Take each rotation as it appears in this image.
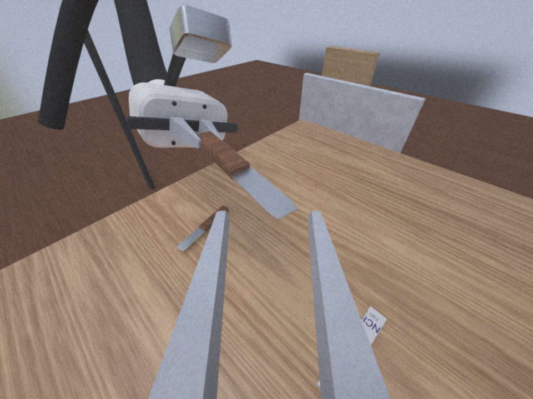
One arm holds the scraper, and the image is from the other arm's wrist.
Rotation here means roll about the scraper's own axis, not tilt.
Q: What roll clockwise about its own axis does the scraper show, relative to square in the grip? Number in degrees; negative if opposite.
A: -17.3
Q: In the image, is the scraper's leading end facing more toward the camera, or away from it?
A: Toward
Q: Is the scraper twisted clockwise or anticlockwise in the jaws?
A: Anticlockwise
